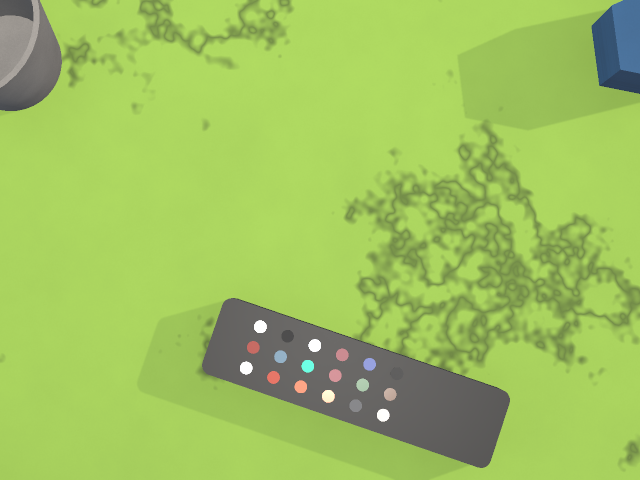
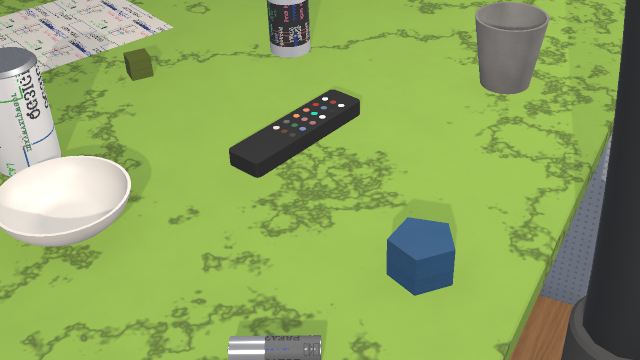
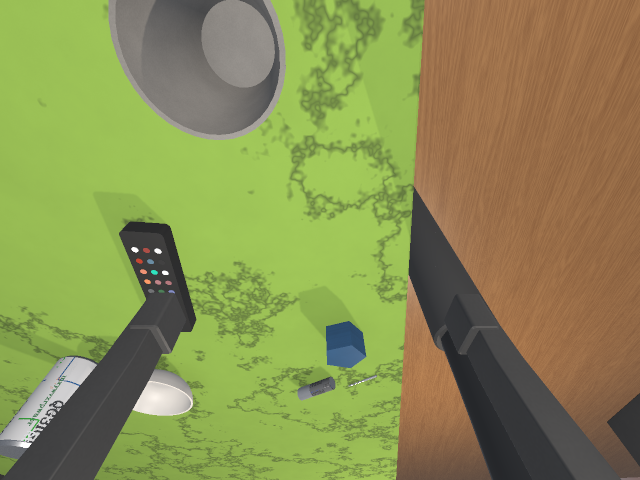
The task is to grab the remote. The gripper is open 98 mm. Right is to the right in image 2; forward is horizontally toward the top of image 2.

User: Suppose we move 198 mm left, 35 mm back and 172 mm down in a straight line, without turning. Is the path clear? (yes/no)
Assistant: no
